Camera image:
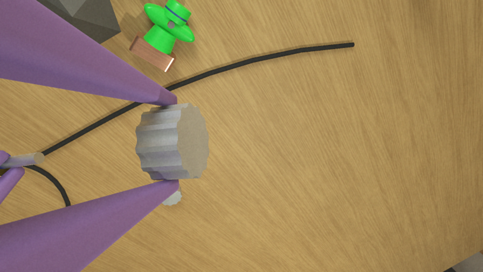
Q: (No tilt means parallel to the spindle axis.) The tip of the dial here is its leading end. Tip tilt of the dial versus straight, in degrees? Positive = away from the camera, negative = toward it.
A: +2.3°

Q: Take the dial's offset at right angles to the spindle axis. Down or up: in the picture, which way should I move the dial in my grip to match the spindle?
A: up

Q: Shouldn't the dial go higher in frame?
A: Yes

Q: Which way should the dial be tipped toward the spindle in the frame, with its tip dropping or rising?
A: dropping

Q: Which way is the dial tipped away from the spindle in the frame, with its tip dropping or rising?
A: rising
